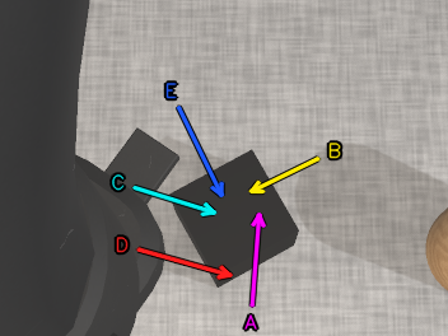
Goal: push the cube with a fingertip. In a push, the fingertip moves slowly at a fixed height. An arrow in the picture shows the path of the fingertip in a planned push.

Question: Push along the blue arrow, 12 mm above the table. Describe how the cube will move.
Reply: It slides along with almost no turn.
